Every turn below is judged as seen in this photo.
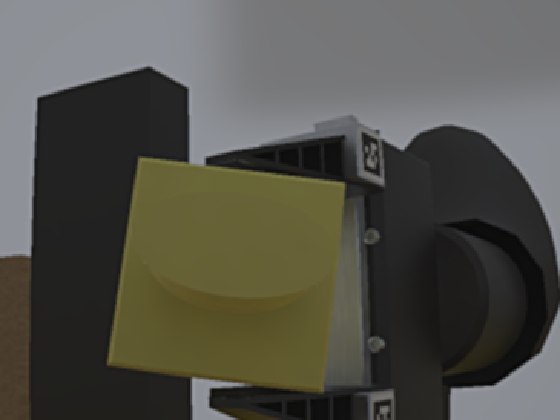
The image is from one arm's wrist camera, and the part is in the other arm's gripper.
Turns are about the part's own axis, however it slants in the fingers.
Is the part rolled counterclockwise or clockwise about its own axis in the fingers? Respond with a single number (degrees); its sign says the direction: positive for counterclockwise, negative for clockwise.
-8
